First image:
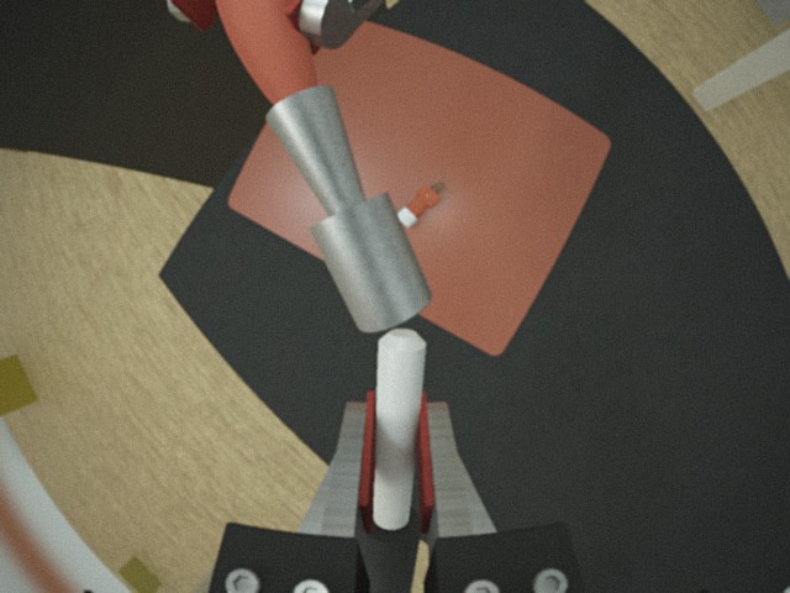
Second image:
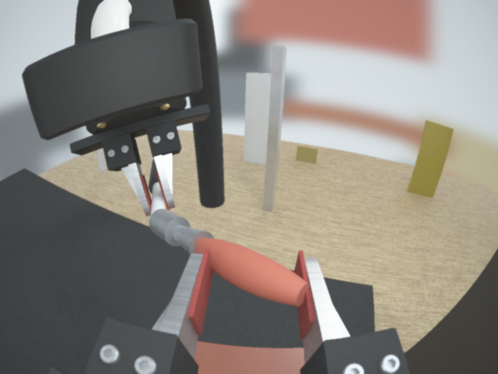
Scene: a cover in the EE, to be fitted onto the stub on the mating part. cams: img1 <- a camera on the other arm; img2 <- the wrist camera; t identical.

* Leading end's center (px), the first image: (395, 311)
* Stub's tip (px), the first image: (403, 333)
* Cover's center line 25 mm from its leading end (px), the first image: (329, 169)
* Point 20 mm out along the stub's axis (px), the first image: (410, 211)
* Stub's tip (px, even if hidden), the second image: (158, 218)
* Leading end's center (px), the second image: (160, 221)
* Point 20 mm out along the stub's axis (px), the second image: (158, 240)
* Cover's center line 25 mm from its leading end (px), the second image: (186, 236)
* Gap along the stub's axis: 4 mm
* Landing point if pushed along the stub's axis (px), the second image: (160, 217)
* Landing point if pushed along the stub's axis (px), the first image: (394, 332)
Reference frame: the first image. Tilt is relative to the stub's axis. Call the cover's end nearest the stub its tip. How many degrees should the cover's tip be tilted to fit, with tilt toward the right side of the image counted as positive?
-26.5°
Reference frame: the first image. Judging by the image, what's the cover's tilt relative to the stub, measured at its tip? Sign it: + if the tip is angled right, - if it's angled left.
26.5°
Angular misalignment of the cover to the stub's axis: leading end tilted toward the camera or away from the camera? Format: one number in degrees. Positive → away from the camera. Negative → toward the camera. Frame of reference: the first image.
+5.7
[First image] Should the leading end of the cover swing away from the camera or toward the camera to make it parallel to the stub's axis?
Toward
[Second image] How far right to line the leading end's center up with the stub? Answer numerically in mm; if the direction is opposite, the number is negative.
-1
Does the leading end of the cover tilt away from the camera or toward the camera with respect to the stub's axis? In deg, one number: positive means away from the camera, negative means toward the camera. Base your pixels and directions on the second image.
+13.1
